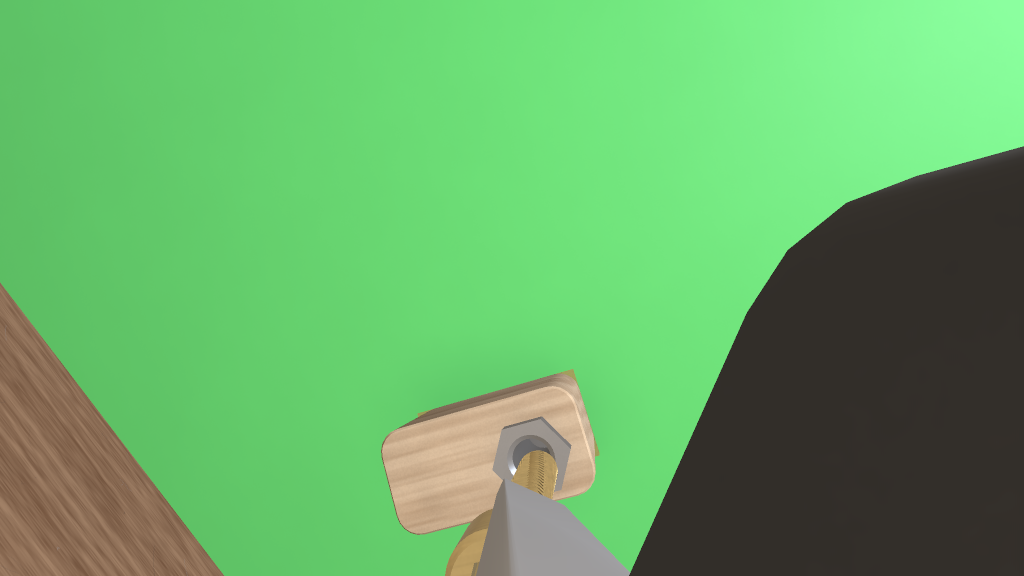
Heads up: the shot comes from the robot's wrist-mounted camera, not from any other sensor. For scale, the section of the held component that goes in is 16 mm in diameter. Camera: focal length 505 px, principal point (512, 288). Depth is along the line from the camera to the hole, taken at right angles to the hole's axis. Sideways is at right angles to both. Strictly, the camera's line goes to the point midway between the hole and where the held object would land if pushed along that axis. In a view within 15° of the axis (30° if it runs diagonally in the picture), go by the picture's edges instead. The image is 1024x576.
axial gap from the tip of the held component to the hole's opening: 7 mm
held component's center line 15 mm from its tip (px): (534, 480)
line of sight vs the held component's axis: 17°
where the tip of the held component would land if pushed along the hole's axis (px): (540, 464)
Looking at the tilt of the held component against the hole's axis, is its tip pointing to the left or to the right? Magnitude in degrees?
0°
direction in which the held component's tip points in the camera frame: [0.15, 0.07, 0.99]
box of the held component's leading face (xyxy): [521, 451, 556, 487]
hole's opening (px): (531, 459)
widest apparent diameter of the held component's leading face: 37 px
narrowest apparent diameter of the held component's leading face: 35 px
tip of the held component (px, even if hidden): (538, 469)
